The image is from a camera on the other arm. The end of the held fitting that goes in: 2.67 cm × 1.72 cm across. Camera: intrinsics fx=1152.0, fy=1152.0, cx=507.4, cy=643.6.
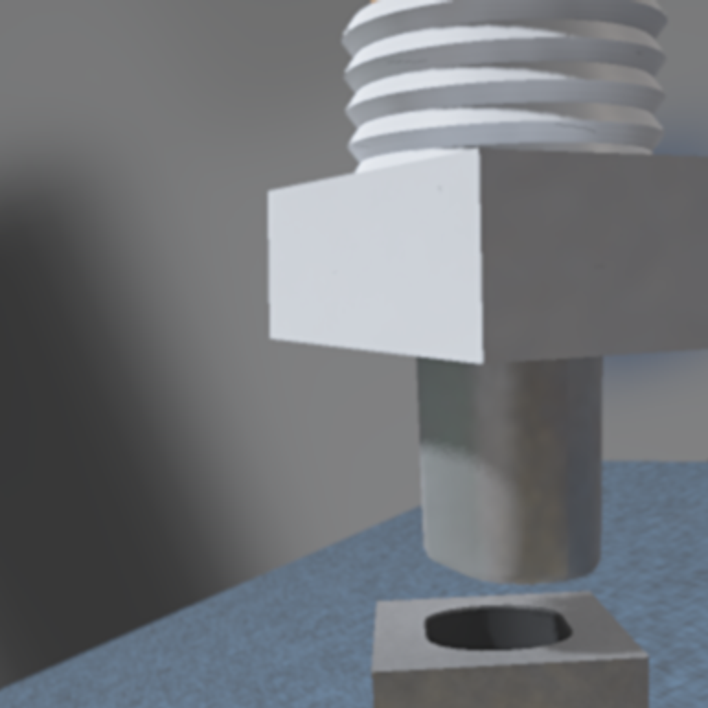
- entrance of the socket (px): (496, 625)
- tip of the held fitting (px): (510, 559)
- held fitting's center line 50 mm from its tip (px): (501, 120)
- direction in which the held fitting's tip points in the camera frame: [0.02, 0.95, 0.31]
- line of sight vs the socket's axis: 78 degrees
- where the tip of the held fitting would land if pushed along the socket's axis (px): (512, 636)
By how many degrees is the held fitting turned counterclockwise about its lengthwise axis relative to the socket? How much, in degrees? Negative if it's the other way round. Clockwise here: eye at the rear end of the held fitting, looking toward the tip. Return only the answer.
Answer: 24
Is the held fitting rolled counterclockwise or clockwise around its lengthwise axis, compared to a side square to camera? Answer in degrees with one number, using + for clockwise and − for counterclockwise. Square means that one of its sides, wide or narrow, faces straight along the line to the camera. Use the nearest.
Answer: -30
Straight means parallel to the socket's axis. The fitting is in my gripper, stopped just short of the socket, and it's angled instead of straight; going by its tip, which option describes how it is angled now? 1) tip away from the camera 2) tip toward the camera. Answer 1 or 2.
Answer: 1
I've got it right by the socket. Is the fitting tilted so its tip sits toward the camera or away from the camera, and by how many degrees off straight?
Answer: Tip away from the camera, 5°
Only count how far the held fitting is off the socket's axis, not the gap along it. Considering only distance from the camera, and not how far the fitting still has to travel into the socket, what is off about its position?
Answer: It is too close to the camera
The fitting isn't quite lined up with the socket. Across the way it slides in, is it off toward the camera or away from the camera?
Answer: toward
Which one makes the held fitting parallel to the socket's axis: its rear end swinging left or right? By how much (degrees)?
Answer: left, 1 degree
